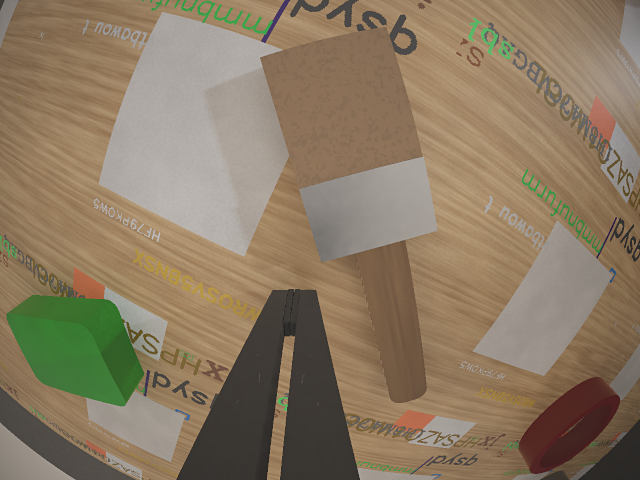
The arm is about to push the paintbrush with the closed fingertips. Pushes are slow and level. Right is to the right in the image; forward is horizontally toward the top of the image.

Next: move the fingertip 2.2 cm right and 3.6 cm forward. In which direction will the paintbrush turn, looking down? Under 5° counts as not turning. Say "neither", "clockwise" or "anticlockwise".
clockwise

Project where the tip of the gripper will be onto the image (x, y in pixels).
(353, 202)

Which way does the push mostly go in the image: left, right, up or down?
up

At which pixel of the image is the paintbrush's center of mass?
(373, 224)
